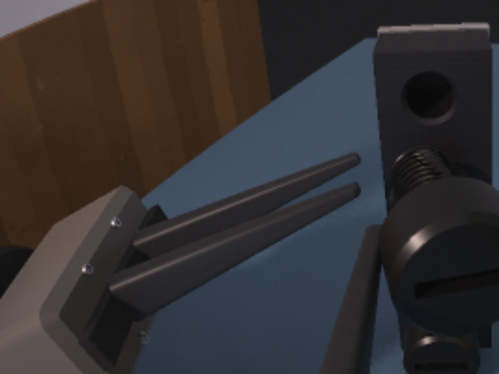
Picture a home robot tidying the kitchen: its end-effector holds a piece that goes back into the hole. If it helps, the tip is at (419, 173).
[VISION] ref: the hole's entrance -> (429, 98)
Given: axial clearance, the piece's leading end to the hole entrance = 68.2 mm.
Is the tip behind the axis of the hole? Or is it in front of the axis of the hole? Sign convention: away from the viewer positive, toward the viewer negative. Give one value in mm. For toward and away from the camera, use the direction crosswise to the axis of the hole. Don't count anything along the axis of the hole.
-0.4
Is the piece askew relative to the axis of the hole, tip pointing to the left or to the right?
Left
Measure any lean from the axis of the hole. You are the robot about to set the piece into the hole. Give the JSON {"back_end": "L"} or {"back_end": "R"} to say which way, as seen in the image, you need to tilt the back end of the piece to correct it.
{"back_end": "L"}
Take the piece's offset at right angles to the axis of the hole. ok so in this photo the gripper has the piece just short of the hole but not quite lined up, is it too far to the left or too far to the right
too far to the left
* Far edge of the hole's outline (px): (428, 120)
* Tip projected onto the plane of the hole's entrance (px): (425, 97)
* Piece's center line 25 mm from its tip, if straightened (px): (416, 213)
